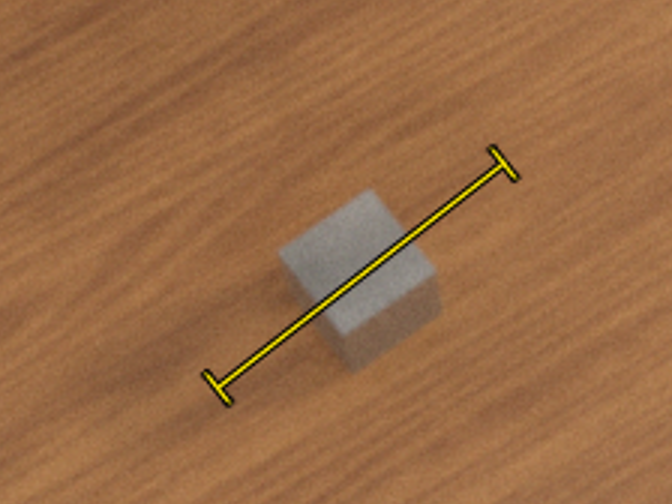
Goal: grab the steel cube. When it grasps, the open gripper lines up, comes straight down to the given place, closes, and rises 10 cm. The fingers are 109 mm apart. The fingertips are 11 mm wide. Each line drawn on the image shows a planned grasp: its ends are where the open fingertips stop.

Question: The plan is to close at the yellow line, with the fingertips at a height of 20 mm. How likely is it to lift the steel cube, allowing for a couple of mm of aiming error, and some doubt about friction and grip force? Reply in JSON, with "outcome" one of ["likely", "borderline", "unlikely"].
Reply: {"outcome": "likely"}
